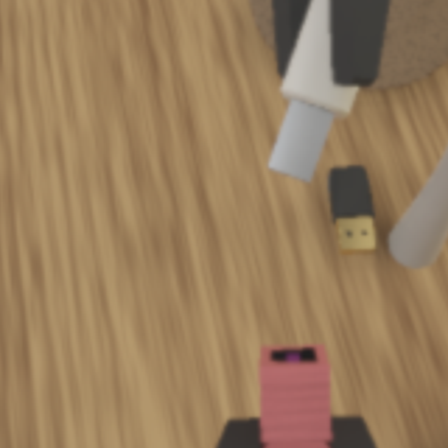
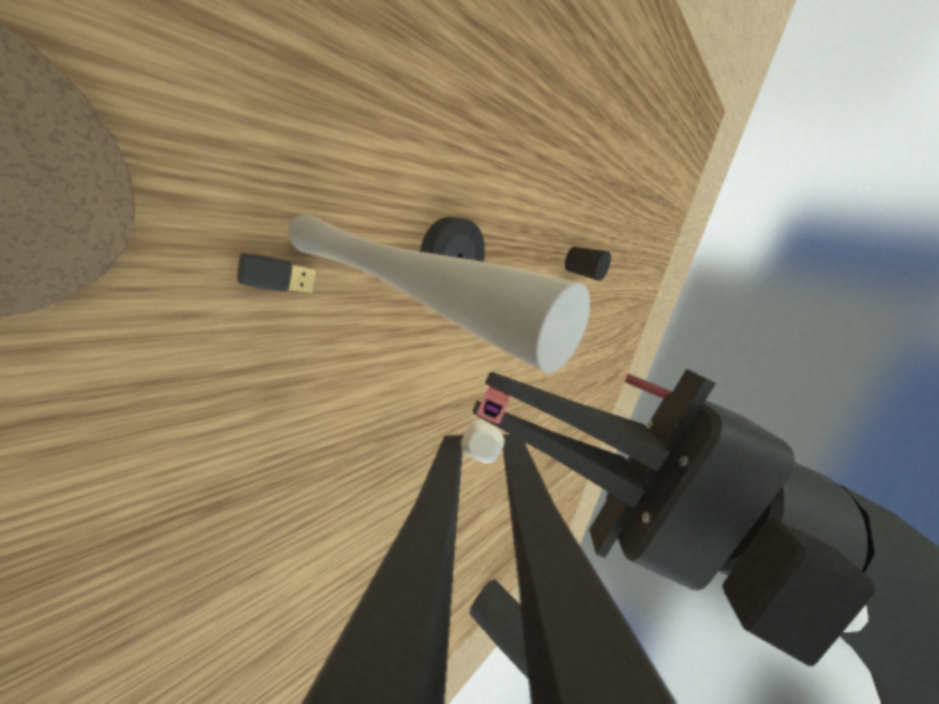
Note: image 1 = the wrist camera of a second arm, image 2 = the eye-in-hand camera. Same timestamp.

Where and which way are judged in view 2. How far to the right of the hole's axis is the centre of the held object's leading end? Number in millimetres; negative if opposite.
0
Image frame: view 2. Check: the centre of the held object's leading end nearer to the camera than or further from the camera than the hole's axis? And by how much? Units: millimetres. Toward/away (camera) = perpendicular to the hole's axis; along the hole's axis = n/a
0 mm
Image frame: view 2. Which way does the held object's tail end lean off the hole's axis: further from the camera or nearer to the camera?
Nearer
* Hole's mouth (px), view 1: [293, 355]
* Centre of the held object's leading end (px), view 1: [288, 175]
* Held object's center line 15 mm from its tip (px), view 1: [319, 89]
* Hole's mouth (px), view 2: [491, 409]
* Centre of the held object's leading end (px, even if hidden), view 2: [482, 435]
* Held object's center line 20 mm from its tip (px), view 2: [482, 440]
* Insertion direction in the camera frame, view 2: [0.19, -0.18, 0.97]
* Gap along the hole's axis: 31 mm
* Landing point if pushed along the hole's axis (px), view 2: [491, 409]
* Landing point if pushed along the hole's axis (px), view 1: [293, 355]
